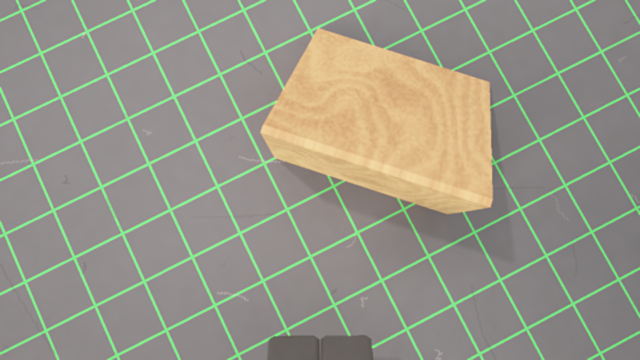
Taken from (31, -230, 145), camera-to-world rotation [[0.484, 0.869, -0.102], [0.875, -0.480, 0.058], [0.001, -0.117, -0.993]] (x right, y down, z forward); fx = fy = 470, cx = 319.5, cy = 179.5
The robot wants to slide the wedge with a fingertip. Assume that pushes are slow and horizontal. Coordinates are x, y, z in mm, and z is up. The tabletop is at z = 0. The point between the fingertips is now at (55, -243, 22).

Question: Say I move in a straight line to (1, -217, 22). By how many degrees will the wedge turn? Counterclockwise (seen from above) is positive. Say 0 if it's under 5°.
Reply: -27

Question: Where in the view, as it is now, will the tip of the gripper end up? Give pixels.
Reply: (306, 112)

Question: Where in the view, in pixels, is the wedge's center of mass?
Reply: (380, 130)
